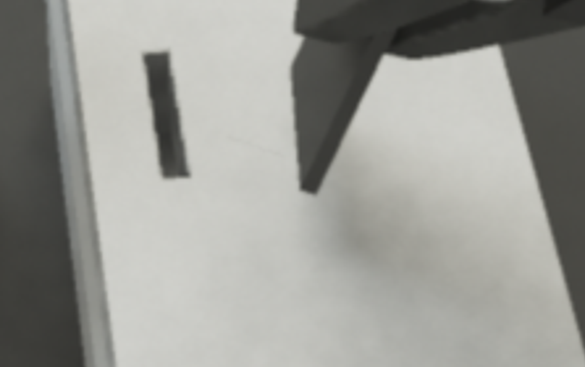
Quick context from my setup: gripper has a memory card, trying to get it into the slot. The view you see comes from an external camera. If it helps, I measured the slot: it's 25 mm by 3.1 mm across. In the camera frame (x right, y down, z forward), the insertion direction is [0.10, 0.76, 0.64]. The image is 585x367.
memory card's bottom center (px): [302, 131]
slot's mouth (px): [165, 112]
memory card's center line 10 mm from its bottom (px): [333, 64]
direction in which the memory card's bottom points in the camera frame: [-0.27, 0.73, 0.63]
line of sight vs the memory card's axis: 57.0°
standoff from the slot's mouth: 4.7 mm
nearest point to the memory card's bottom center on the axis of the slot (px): [164, 81]
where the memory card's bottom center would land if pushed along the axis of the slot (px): [302, 163]
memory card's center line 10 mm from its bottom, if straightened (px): [301, 62]
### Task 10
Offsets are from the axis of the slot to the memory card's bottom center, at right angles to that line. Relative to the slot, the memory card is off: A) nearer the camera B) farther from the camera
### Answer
A
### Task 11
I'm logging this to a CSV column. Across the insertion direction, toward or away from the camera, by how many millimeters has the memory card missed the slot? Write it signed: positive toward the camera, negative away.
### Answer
10.3
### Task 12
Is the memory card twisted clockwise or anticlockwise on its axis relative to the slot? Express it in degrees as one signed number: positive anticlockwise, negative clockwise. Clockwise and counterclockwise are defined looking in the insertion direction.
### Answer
-4.6
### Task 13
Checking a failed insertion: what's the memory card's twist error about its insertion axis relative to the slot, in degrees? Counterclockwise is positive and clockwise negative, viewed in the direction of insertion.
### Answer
-4.6°
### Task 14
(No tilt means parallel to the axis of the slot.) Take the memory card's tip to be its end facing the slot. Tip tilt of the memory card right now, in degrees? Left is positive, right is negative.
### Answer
+21.2°
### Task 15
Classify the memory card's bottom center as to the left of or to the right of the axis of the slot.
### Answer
right
